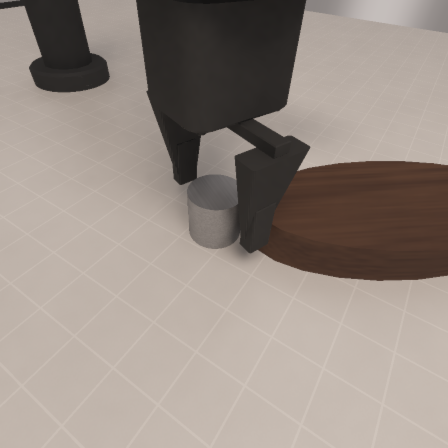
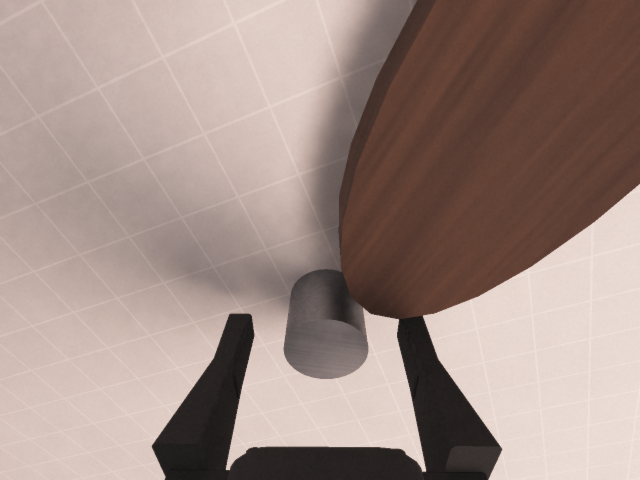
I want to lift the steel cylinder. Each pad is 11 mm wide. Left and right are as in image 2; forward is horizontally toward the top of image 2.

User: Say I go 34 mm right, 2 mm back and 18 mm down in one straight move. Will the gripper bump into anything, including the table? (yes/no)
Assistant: yes
